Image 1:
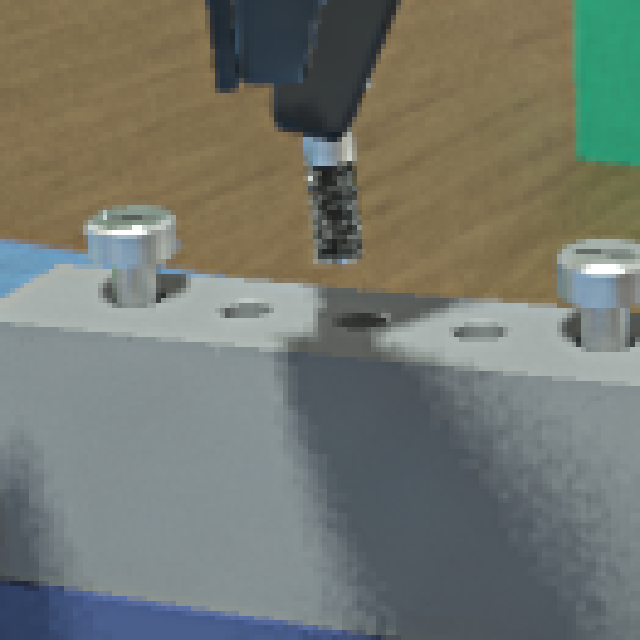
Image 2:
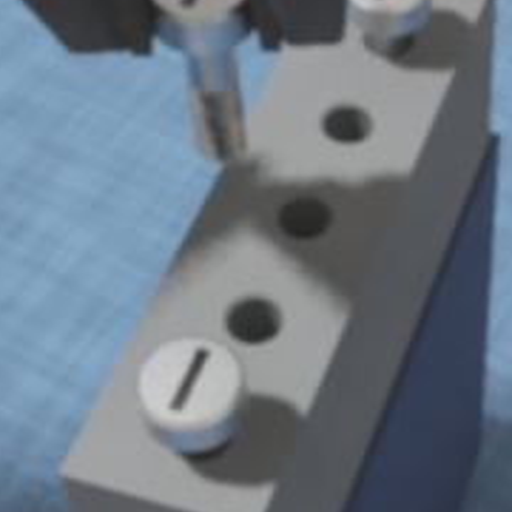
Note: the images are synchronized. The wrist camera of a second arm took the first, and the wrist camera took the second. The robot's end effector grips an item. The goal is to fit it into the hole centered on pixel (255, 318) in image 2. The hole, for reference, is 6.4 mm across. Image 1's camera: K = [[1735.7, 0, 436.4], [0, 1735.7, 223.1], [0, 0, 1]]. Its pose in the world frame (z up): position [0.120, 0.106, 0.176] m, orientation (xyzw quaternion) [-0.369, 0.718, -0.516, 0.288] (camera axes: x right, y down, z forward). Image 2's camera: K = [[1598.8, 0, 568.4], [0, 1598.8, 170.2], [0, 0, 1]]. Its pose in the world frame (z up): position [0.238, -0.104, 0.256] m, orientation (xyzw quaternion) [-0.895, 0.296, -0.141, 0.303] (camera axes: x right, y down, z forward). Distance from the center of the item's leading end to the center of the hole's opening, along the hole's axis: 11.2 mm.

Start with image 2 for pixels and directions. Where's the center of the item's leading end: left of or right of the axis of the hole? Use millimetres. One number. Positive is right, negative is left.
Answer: -0.9

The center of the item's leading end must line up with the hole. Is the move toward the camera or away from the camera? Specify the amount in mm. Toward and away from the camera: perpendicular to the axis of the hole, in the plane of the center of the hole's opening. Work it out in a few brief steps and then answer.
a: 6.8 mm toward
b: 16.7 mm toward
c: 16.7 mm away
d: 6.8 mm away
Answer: Image 2: tip at [222, 146], hole at [255, 318]
Image 1: tip at [339, 257], hole at [480, 329]
Let g be the gap along the axis, d the offset away from image 2's camera, and s the offset to the right in image 2
s ≈ -0.9 mm
In image 2 it looks 20.2 mm out along the axis: 0.56 g + 0.83 d = 20.2
In image 1 it looks 9.0 mm out along the axis: 0.93 g - 0.07 d + 0.35 s = 9.0
Solving: g = 11.3 mm, d = 16.7 mm
Answer: b
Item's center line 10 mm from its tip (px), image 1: [331, 175]
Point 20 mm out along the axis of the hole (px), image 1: [475, 171]
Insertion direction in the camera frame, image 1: [0.03, 0.95, 0.30]
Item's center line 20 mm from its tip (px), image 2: [205, 20]
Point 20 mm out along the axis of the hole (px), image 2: [240, 213]
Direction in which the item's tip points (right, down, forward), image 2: [-0.07, 0.66, 0.75]
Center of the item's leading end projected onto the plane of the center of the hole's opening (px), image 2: [231, 205]
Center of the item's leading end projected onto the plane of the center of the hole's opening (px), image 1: [343, 345]

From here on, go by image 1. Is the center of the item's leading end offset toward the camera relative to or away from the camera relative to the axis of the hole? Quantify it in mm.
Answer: Toward, 3.3 mm
